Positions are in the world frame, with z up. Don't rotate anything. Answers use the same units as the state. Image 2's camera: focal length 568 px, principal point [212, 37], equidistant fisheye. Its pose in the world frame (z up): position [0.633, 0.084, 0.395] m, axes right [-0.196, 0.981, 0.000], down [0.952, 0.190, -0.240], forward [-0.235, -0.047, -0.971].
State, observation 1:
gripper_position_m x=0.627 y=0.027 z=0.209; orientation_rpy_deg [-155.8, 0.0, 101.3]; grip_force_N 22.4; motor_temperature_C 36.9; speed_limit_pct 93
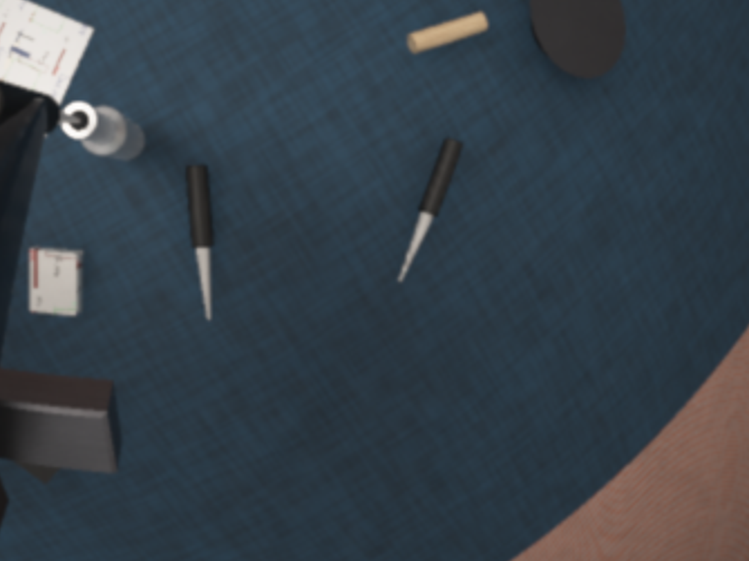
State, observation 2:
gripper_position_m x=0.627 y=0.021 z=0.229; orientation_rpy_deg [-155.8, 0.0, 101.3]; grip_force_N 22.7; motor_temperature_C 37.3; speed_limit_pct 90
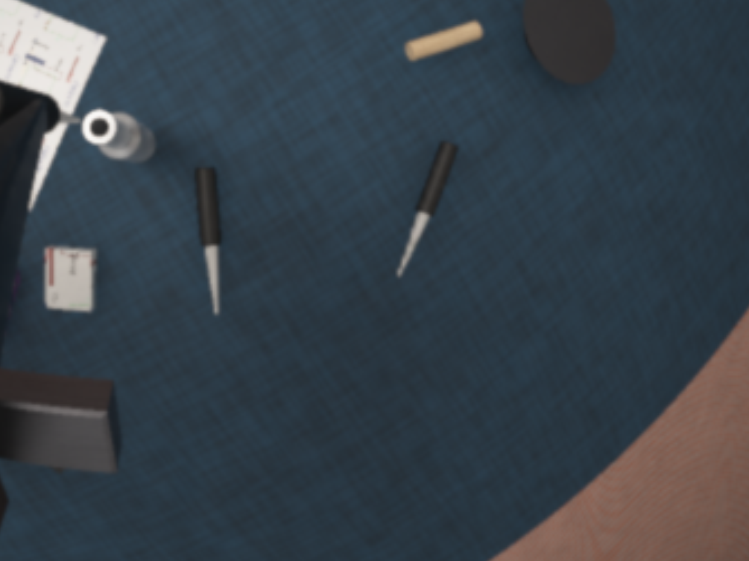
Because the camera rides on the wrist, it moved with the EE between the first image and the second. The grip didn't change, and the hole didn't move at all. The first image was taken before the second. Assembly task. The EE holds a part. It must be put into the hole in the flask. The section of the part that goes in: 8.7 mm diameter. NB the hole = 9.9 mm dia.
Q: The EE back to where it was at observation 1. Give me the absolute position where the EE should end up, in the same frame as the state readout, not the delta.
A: x=0.627 y=0.027 z=0.209

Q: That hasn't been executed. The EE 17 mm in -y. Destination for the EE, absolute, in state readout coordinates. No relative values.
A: x=0.627 y=0.004 z=0.229
